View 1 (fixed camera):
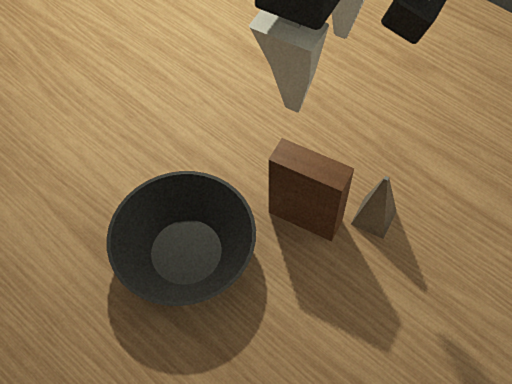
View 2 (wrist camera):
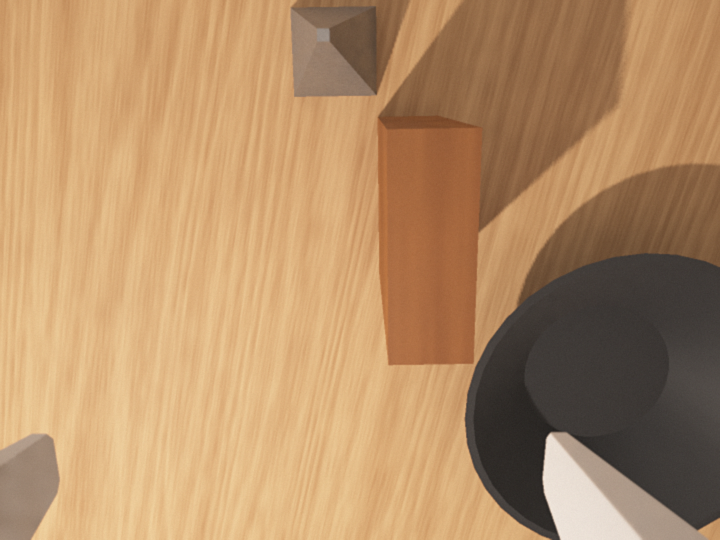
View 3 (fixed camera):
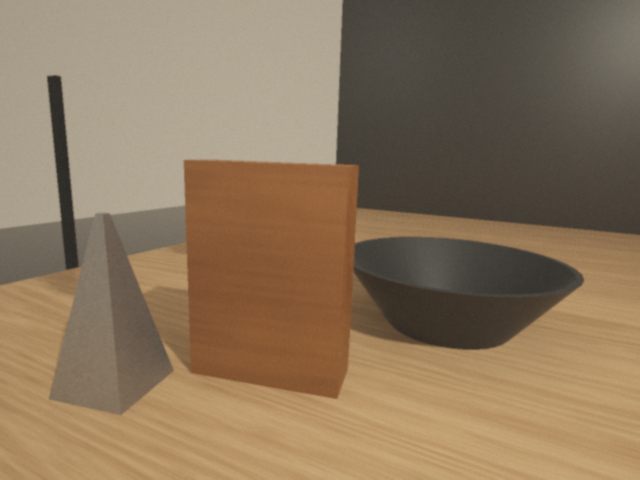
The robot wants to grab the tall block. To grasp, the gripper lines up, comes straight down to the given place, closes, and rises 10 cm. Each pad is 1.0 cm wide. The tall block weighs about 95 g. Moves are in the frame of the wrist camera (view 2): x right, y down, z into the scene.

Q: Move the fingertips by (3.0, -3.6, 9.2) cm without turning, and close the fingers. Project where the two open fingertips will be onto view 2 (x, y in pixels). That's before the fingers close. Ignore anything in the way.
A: (298, 252) and (549, 251)

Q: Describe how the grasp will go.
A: It's held firmly, and lifts cleanly.

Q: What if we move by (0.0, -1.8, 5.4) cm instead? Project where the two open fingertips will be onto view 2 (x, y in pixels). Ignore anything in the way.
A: (164, 318) and (479, 318)
